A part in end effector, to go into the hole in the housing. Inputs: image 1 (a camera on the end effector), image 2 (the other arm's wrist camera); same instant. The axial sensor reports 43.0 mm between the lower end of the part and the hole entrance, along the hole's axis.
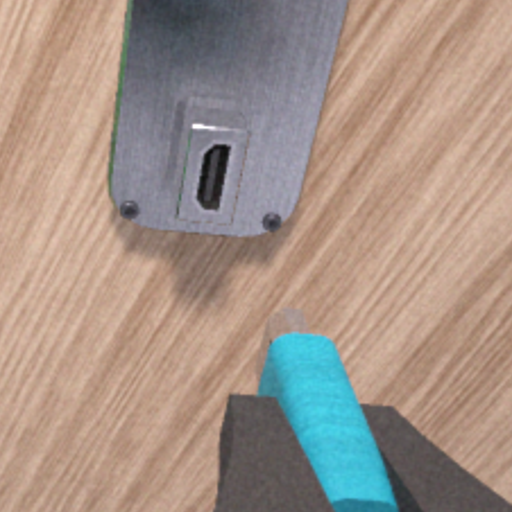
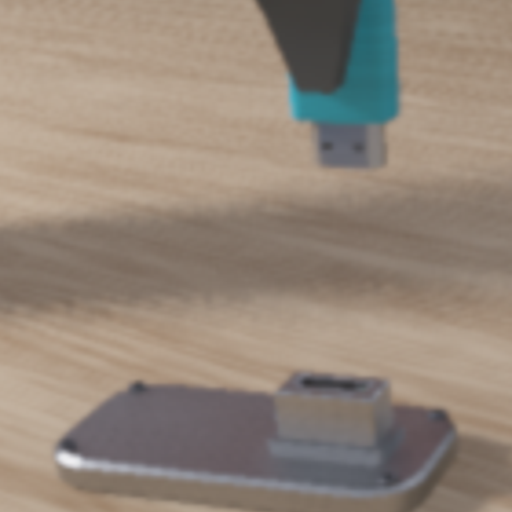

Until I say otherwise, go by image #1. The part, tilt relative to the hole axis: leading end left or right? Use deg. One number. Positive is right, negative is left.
0
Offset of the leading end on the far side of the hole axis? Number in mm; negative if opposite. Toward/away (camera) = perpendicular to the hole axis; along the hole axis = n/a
+6
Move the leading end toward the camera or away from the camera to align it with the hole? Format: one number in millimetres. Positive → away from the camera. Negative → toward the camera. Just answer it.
-6
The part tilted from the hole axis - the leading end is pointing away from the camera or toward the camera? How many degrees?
1° toward
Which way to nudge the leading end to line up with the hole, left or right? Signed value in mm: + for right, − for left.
-2
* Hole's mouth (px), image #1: (212, 177)
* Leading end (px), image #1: (275, 345)
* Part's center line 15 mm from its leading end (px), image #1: (299, 424)
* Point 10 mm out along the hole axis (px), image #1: (219, 202)
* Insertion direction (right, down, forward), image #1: [0.01, -0.45, 0.89]
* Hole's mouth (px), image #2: (332, 384)
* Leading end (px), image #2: (348, 166)
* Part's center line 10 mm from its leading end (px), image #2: (345, 112)
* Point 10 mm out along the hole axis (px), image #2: (328, 337)
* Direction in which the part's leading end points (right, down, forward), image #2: [0.05, 0.88, 0.47]
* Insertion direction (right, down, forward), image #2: [0.05, 0.88, 0.47]
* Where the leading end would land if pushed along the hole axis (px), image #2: (363, 377)
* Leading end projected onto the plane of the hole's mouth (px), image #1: (230, 201)
